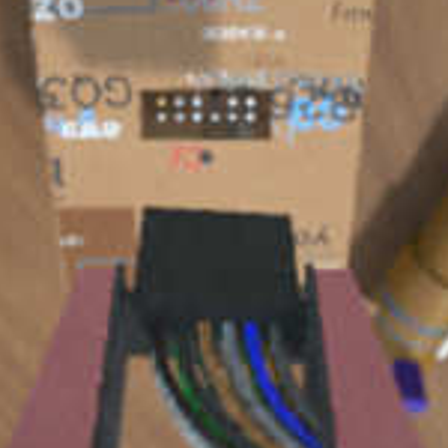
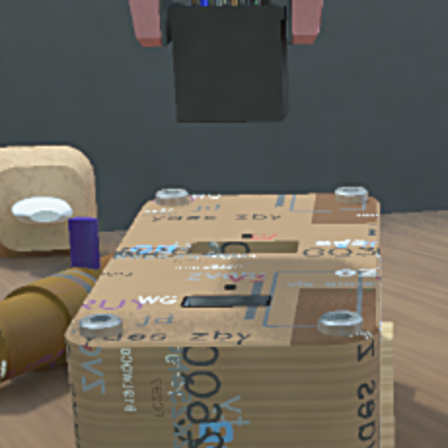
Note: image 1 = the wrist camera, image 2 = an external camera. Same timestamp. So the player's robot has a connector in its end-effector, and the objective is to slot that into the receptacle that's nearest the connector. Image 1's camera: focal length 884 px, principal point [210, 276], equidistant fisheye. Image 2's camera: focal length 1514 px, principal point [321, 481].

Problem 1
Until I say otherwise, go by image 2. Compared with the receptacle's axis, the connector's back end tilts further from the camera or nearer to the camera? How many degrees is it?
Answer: nearer, 1 degree

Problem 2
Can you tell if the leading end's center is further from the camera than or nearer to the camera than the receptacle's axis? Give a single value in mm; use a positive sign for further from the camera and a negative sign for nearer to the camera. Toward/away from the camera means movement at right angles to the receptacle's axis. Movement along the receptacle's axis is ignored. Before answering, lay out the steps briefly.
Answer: Image 2: leading end at [233, 118], receptacle at [243, 247]
Image 1: leading end at [215, 233], receptacle at [205, 114]
Let g be the gap along the axis, d the offset away from image 2's camera, and s the offset to the right in image 2
s ≈ -0.8 mm
In image 2 it looks 21.6 mm out along the axis: 0.97 g + 0.25 d = 21.6
In image 1 it looks 14.7 mm out along the axis: 0.48 g + 0.87 d + 0.1 s = 14.7
Solving: g = 20.9 mm, d = 5.5 mm
=> 5.5
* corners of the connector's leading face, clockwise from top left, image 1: [143, 204], [290, 212], [283, 261], [141, 253]
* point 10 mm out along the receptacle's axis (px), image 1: [205, 151]
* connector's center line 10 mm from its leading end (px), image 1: [215, 284]
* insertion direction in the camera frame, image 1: [0.00, -0.63, 0.78]
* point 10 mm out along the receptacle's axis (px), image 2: [241, 189]
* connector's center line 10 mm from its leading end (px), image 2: [230, 57]
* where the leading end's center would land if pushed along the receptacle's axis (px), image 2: [239, 239]
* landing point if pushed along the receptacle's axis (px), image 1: [215, 147]
